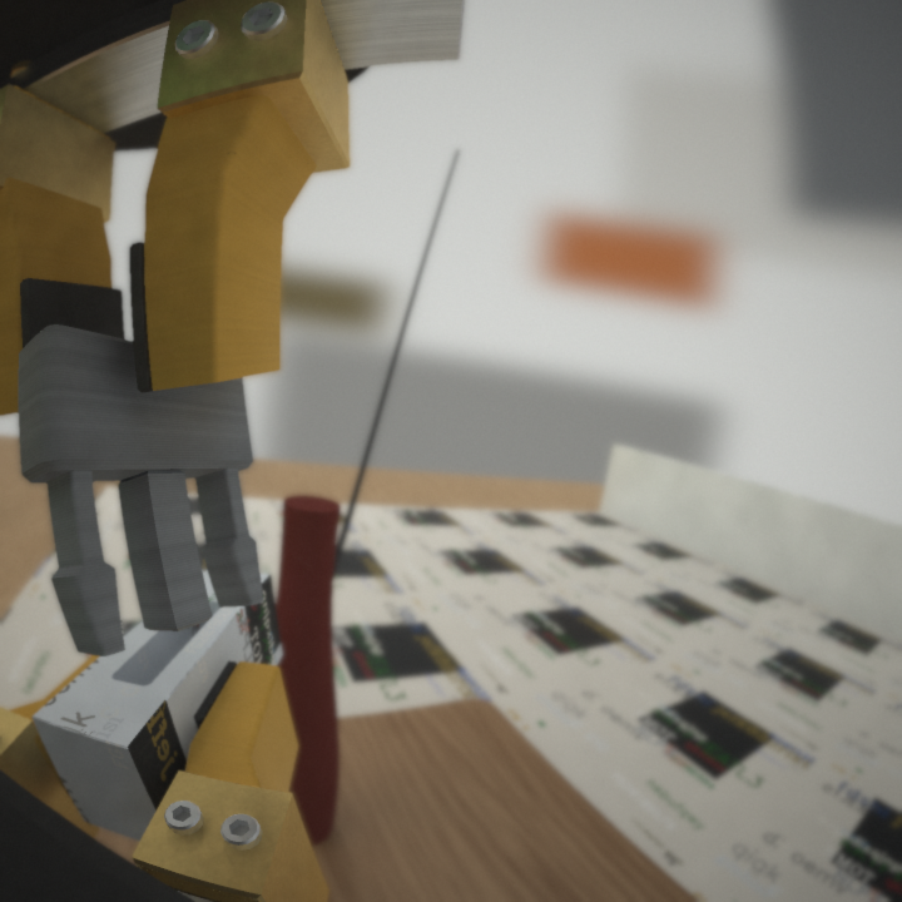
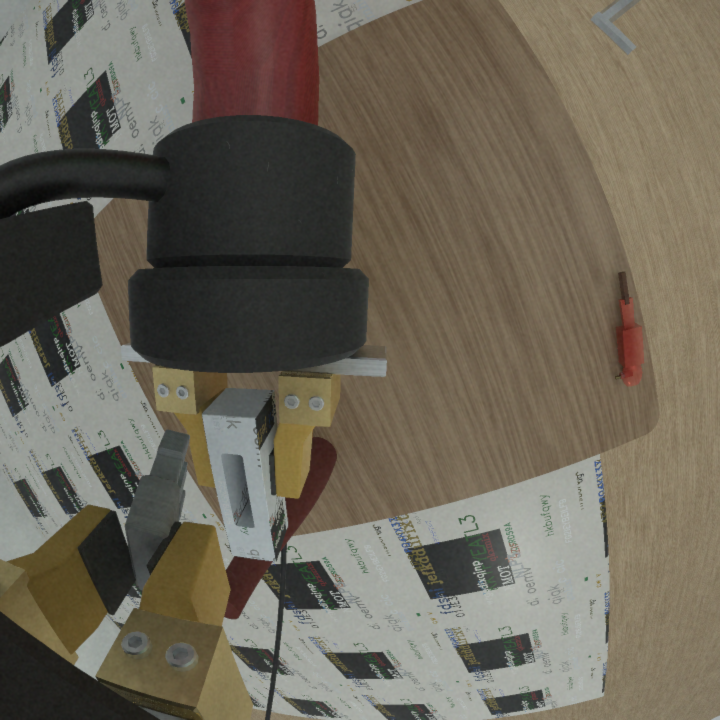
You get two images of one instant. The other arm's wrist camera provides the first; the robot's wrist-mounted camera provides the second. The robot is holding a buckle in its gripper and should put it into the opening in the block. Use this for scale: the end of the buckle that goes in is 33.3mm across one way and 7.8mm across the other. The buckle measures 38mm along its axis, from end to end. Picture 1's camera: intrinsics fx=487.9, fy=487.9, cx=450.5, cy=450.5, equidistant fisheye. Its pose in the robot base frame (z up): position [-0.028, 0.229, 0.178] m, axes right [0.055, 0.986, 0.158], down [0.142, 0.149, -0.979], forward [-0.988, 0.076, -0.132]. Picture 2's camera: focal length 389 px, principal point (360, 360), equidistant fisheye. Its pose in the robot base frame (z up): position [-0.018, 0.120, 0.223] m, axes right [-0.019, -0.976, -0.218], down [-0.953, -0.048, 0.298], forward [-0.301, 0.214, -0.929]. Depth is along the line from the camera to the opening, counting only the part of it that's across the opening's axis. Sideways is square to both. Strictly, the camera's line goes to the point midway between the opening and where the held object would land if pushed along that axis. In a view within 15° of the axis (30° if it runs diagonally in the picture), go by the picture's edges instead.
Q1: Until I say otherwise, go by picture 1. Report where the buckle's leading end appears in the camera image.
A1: (178, 625)
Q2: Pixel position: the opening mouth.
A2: (173, 636)
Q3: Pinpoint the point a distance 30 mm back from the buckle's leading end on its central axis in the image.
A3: (143, 410)
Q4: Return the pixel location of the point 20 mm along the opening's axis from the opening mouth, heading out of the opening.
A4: (154, 535)
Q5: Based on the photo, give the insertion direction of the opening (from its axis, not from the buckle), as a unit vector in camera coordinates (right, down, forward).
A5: [0.00, 0.99, 0.13]
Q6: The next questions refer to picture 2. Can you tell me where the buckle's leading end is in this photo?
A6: (175, 465)
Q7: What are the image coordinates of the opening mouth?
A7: (238, 493)
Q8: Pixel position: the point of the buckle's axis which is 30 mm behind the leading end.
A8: (155, 542)
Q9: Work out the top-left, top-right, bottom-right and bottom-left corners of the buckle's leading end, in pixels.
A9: (165, 428), (190, 434), (185, 495), (164, 491)
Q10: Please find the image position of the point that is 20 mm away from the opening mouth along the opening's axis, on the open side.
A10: (219, 529)
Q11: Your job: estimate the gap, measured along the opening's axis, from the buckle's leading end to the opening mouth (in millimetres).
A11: 13.5 mm
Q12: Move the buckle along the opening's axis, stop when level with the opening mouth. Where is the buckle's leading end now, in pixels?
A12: (192, 444)
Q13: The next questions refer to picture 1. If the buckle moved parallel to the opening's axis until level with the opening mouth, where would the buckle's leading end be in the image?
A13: (198, 705)
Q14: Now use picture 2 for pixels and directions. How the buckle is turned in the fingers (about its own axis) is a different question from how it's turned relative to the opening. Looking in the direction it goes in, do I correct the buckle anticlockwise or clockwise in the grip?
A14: anticlockwise
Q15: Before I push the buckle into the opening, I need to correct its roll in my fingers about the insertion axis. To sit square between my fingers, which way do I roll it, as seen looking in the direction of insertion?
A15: Counterclockwise
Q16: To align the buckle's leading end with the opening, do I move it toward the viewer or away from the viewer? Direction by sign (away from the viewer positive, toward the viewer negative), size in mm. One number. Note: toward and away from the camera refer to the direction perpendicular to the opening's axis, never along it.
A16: 6.7
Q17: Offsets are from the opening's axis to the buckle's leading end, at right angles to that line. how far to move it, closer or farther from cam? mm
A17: farther, 6.7 mm
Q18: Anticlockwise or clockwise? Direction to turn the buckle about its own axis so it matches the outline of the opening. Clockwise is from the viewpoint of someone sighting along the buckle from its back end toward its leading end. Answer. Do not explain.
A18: anticlockwise
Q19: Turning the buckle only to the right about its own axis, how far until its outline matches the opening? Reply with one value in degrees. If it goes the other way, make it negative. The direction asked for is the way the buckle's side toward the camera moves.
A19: -19
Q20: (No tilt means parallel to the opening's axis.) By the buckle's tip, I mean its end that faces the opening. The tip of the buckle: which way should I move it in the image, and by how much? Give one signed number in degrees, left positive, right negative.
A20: -16°
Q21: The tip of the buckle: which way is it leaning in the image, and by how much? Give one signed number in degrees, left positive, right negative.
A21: 16°
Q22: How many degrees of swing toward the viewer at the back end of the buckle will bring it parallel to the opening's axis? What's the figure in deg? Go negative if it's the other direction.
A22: 4
